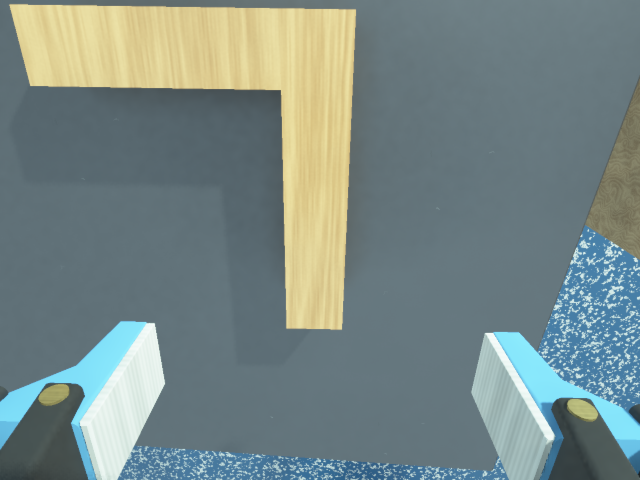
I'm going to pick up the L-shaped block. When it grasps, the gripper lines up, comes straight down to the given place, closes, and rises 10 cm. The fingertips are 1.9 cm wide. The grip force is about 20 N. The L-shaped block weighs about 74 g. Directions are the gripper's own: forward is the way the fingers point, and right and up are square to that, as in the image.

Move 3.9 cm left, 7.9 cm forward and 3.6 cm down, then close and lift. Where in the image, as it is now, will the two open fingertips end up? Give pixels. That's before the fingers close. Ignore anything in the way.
(150, 299) and (318, 304)

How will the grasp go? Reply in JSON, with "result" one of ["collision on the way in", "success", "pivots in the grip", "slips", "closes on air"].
{"result": "collision on the way in"}
